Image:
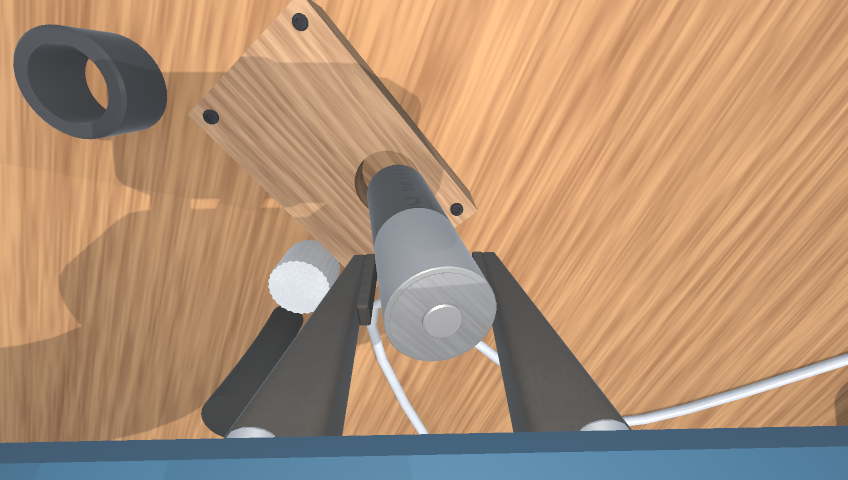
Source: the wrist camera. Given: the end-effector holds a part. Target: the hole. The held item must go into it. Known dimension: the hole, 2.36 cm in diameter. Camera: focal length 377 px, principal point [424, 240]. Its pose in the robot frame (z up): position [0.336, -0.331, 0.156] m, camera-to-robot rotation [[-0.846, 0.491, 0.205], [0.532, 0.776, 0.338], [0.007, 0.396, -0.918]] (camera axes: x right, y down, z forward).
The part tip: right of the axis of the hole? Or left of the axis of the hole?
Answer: right

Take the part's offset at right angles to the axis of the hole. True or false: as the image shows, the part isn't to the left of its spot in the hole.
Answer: True

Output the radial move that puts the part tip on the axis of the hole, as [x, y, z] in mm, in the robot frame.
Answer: [1.8, -3.9, 0.0]

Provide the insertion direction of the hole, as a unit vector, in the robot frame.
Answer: [0.00, 0.00, -1.00]

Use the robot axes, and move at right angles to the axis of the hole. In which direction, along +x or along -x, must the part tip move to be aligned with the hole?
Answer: +x

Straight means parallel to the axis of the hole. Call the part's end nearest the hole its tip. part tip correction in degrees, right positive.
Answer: 10

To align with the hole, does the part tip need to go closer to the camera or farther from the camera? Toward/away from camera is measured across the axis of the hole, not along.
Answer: closer

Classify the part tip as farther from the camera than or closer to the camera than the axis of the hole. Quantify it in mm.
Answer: farther, 1 mm

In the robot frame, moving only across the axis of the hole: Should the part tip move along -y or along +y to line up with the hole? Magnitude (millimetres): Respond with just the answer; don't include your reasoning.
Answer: -y, 4 mm

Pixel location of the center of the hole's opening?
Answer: [387, 184]

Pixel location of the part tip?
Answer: [397, 194]

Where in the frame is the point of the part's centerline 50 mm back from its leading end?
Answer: [422, 264]

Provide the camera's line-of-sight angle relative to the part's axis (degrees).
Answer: 20 deg

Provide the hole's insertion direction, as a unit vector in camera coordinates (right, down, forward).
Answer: [-0.01, -0.40, 0.92]

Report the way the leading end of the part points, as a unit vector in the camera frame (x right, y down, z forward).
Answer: [-0.18, -0.43, 0.89]

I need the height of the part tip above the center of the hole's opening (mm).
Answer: 4 mm

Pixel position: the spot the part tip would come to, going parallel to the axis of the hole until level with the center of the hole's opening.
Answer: [398, 190]
